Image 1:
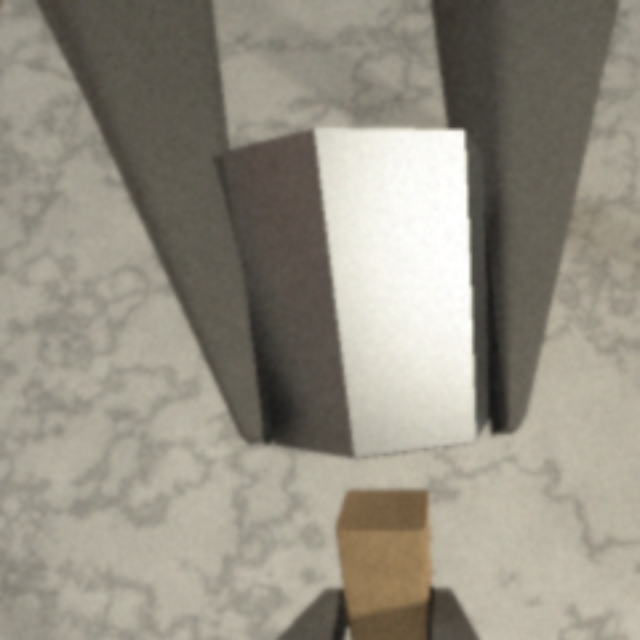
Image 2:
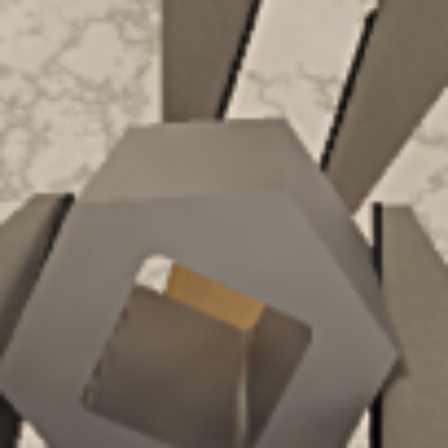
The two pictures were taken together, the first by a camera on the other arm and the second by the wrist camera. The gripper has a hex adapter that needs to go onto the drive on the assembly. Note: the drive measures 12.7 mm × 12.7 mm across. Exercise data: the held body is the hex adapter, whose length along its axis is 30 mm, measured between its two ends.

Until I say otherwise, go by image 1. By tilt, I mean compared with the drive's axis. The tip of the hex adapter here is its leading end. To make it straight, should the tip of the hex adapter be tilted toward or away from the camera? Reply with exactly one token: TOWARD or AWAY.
AWAY
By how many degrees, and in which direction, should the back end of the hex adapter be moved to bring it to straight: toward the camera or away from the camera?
11°, toward the camera
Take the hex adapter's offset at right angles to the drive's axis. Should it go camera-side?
No.
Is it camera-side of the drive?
Yes.
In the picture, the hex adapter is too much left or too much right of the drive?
Too much right
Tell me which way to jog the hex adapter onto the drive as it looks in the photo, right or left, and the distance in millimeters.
Left, 1.3 millimeters
